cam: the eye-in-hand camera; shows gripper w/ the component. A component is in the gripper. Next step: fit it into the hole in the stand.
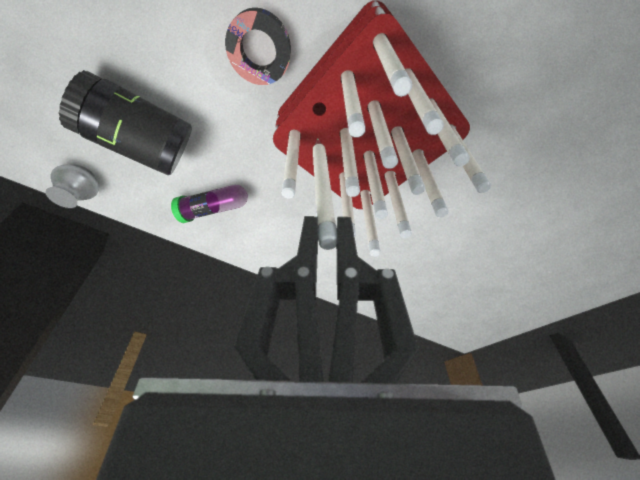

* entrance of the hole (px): [319, 109]
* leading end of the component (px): [317, 138]
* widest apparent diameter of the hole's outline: 14 px
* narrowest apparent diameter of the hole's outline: 14 px
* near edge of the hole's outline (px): [319, 102]
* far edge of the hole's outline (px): [319, 116]
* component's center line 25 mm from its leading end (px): [319, 152]
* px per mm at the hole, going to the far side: 1.3
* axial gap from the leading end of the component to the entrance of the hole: 20.8 mm

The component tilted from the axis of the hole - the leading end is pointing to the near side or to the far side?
far side

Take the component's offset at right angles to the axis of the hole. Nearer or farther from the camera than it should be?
farther

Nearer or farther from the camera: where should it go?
nearer

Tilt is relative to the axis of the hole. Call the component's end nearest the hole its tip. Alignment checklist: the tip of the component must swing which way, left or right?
right

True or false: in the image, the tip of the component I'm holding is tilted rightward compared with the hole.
False
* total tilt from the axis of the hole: 7°
